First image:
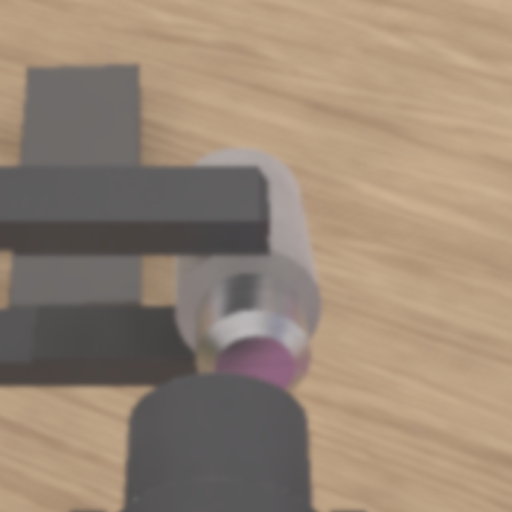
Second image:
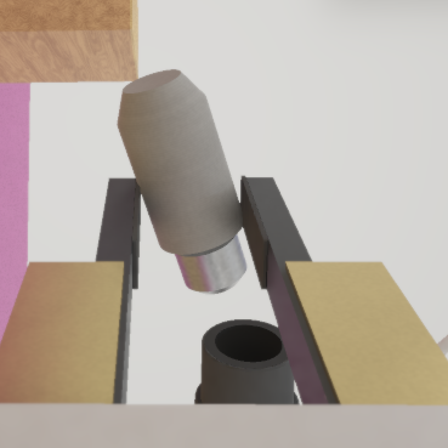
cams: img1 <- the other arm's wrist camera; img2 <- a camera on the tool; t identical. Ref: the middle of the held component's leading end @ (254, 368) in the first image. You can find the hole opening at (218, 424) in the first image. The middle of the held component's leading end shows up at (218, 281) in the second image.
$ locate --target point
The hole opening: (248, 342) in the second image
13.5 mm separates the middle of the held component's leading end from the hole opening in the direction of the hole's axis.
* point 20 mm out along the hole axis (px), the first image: (218, 297)
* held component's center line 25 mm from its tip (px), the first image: (244, 269)
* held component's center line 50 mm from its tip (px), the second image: (153, 88)
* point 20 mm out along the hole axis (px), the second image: (250, 265)
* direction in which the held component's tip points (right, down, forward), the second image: [0.31, 0.91, 0.28]
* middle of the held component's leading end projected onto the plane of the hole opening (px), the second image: (217, 331)
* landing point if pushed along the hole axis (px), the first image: (256, 455)
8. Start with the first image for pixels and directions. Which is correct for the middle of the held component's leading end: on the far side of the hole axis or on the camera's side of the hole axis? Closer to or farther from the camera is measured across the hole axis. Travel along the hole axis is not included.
far side
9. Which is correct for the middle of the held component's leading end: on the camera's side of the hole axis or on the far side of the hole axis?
far side
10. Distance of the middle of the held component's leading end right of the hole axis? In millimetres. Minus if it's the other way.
+4.8
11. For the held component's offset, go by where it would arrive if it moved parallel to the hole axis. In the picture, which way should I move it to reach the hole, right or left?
left
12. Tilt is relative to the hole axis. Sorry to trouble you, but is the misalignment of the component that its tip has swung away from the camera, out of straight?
No
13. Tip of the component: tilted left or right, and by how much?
Right by 3°
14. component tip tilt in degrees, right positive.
3
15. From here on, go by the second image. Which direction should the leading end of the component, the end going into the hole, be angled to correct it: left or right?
left
